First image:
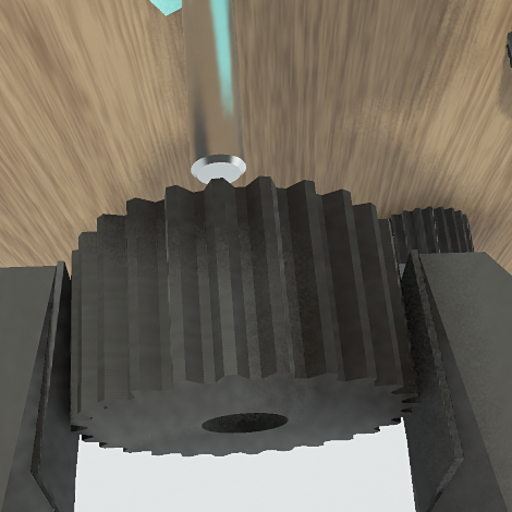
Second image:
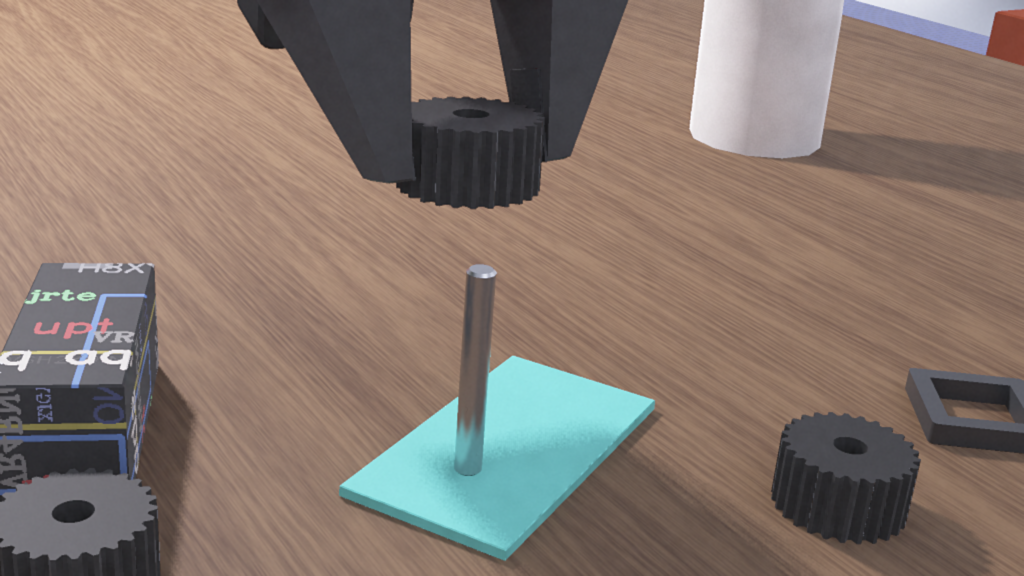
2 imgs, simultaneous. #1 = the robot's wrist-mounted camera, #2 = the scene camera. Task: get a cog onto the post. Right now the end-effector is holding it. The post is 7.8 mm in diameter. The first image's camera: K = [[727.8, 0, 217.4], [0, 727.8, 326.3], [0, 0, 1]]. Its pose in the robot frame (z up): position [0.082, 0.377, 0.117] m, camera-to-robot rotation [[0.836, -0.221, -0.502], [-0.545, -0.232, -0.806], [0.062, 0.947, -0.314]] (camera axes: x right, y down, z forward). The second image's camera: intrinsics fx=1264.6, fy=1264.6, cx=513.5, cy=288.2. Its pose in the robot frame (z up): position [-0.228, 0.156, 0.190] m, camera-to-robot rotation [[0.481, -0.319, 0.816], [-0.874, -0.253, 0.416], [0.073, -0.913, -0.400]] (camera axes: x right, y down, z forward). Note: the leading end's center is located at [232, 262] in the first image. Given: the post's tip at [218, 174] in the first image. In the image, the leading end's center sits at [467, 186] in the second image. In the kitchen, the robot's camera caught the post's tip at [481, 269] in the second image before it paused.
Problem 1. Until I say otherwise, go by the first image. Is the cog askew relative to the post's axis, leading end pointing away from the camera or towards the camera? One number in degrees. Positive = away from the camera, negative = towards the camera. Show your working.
Leading end at [232, 262]
10 mm back along its center line: [238, 342]
If it were straight, that would be at [238, 343]
The difference has a component of 1.0 px towards the camera
At about 2.57 px/mm, that's 1.0 / 2.57 = 0.4 mm
Its back end leans asin(0.4 / 10) = 2° that way, so its leading end points away from the camera
Answer: 2
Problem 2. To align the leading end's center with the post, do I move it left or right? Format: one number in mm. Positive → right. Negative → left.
-1.0
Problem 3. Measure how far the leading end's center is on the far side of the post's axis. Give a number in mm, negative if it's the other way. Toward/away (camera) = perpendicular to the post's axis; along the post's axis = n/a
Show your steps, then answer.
The first image: leading end at [232, 262], post at [218, 174]
The second image: leading end at [467, 186], post at [481, 269]
Let g be the gap along the axis, d the offset away from the first image's camera, and s the offset to the right in the first image
s ≈ 1.0 mm
In the first image it looks 10.3 mm out along the axis: 0.86 g + 0.5 d = 10.3
In the second image it looks 21.1 mm out along the axis: 0.92 g - 0.33 d + 0.2 s = 21.1
Solving: g = 18.6 mm, d = -11.4 mm
Answer: -11.4
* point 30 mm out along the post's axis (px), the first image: [233, 381]
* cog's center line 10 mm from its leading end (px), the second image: [469, 149]
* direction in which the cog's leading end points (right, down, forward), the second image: [-0.06, 0.93, 0.37]
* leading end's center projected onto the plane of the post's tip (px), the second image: [463, 252]
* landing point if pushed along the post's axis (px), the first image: [222, 127]
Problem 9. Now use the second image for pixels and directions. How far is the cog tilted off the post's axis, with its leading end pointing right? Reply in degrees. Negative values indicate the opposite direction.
1
